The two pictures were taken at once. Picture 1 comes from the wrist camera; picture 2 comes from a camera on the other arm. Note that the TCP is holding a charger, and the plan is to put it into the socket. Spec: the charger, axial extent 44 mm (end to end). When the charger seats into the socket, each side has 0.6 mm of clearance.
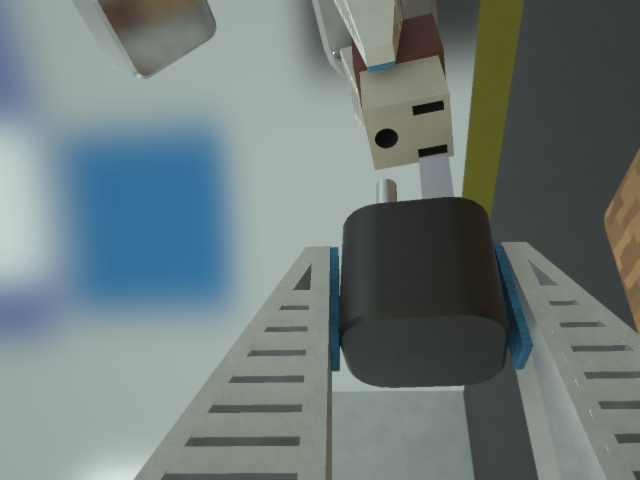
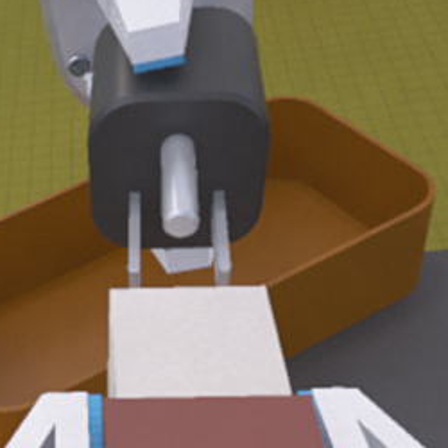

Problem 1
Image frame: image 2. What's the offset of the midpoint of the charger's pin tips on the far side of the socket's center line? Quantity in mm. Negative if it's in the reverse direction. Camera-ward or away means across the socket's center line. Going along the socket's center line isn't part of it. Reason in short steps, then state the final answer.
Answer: Image 2: tip at (179, 259), socket at (181, 351)
Image 1: tip at (411, 182), socket at (409, 134)
Let g be the gap along the axis, d the offset away from image 2's camera, and s the offset to the right in image 2
s ≈ 1.5 mm
In image 2 it looks 12.7 mm out along the axis: 0.69 g - 0.73 d + 0.01 s = 12.7
In image 1 it looks -1.5 mm across the axis (right is positive): 0.98 d - 0.2 s = -1.5
Solving: g = 17.1 mm, d = -1.2 mm
Answer: -1.2

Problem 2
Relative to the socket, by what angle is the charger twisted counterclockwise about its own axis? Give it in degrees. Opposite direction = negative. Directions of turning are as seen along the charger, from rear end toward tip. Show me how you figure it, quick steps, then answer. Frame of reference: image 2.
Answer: Across its tip, its midline runs from (128, 260) to (231, 258)
Matched to the socket, that would run from (128, 258) to (231, 260)
So it's rolled about 3° clockwise
Answer: -3

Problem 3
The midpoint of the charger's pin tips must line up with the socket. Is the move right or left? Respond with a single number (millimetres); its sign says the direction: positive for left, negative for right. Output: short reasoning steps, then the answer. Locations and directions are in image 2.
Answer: Tip at (179, 259), socket at (181, 351)
Gap along the axis ≈ 17.2 mm
Pushed straight in, it lands at (192, 342)
Its miss has a component of 11.8 px right
Scale that way ≈ 8.0 px/mm
Offset = 11.8 / 8.0 = 1.5 mm
Answer: 1.5

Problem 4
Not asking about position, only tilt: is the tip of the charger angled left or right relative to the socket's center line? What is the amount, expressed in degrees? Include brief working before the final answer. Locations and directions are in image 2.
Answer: Tip at (179, 259)
30 mm back along its center line: (175, 134)
If it were straight, that would be at (162, 145)
The difference has a component of 13.8 px right
At about 6.32 px/mm, that's 13.8 / 6.32 = 2.2 mm
Its rear end leans asin(2.2 / 30) = 4° that way, so its tip points left
Answer: Left, 4°

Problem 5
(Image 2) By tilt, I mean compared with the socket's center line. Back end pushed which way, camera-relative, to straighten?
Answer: Away from the camera.

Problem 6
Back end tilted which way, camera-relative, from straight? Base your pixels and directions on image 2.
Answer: Toward the camera.

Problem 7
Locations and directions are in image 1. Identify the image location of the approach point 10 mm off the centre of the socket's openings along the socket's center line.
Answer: (414, 158)

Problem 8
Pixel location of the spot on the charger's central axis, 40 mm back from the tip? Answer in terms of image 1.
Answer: (422, 334)

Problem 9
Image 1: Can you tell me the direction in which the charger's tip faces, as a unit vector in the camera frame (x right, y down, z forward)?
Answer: [0.06, -0.77, 0.63]

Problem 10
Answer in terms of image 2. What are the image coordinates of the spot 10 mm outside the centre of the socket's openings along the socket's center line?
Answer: (174, 300)

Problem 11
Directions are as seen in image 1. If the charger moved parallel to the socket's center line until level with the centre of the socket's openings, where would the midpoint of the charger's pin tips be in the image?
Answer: (404, 139)
